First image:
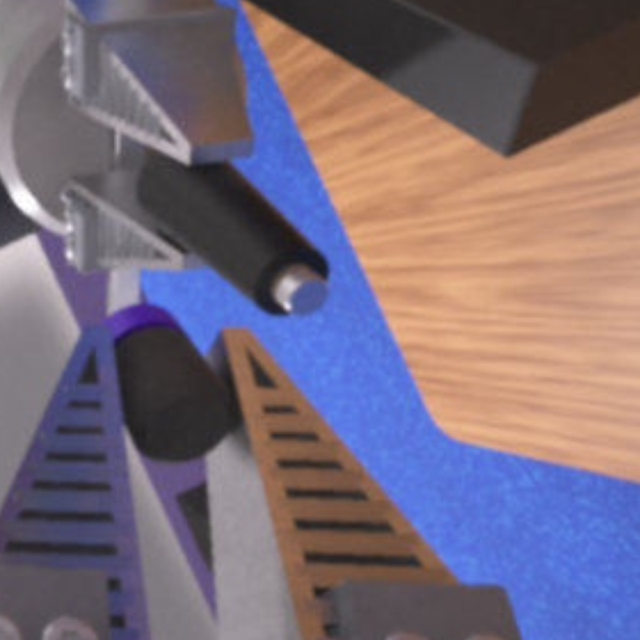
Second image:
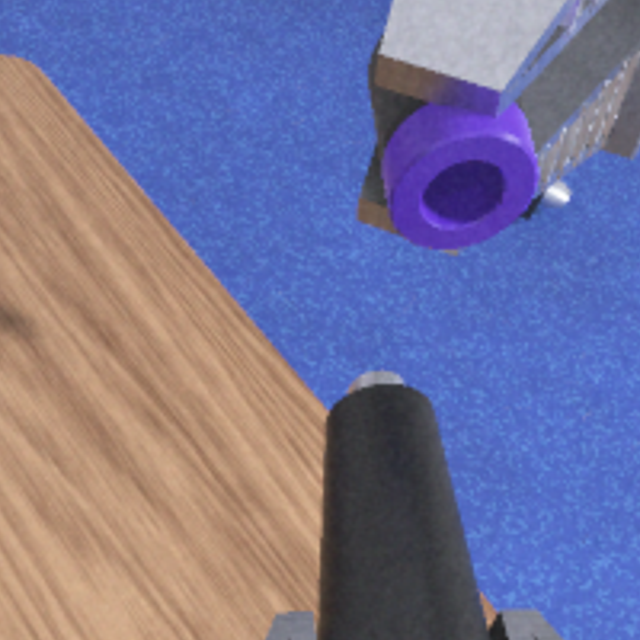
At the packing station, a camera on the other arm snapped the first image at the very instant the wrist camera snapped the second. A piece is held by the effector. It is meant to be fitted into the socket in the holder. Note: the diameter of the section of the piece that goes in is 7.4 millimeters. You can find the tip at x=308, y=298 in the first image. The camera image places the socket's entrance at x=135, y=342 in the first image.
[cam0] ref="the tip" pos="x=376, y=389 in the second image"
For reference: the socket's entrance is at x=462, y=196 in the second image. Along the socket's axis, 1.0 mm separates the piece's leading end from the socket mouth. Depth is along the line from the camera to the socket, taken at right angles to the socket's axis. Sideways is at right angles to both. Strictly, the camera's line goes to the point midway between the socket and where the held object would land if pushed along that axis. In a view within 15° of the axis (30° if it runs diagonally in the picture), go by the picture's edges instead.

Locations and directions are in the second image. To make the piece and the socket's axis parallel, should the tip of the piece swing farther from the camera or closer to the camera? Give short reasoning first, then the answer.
If it were straight, the piece would be seen about 51° from end-on
It's seen about 47° from end-on
Its back end leans 51 - 47 = 4° closer to the camera, so its tip points farther from the camera
Final answer: closer

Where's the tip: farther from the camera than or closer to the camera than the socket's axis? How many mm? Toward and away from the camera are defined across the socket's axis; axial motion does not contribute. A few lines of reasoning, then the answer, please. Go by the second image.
The second image: tip at x=376, y=389, socket at x=462, y=196
The first image: tip at x=308, y=298, socket at x=135, y=342
Let g be the gap along the axis, d the offset away from the second image's camera, and s the offset to the right in the second image
s ≈ -13.0 mm
In the second image it looks 19.6 mm out along the axis: 0.68 g + 0.73 d + 0.05 s = 19.6
In the first image it looks -7.4 mm out along the axis: 0.59 g - 0.57 d - 0.57 s = -7.4
Solving: g = 0.9 mm, d = 26.9 mm
Final answer: farther, 26.9 mm

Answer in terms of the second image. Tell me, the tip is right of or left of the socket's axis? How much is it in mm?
left, 13.0 mm
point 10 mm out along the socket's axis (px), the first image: x=118, y=313
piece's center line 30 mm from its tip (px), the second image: x=395, y=581
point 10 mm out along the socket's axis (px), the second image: x=477, y=264
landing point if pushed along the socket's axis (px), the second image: x=375, y=384
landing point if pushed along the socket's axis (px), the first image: x=311, y=301

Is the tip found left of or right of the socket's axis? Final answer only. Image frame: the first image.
right

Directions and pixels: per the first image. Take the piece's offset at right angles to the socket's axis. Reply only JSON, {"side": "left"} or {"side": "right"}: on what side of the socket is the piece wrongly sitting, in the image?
{"side": "right"}
